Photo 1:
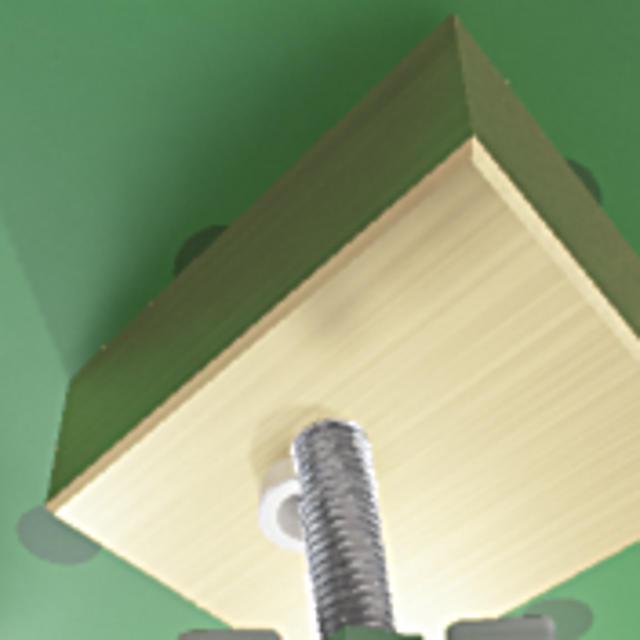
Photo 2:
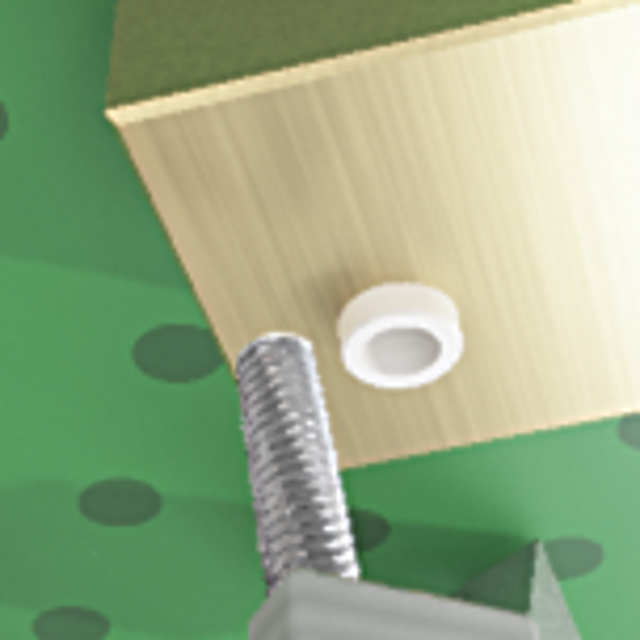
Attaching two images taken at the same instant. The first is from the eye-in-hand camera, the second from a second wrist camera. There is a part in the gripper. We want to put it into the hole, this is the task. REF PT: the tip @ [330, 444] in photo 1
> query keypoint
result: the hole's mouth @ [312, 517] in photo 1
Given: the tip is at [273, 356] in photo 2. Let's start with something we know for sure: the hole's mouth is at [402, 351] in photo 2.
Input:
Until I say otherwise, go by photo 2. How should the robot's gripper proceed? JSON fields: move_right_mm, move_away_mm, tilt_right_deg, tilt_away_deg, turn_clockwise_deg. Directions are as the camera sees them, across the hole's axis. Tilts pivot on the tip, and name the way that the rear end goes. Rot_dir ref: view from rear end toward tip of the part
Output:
{"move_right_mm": 13.3, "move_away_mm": 10.6, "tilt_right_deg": -7, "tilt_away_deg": 2, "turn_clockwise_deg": 0}
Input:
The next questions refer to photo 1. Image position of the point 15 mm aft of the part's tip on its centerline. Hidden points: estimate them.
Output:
[346, 561]
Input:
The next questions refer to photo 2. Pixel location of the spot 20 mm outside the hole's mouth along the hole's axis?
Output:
[427, 543]
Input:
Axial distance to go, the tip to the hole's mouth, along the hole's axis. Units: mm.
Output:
6.7 mm
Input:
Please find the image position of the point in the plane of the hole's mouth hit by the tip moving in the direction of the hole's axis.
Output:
[271, 298]
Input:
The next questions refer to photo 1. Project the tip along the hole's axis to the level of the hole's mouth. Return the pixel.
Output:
[330, 400]
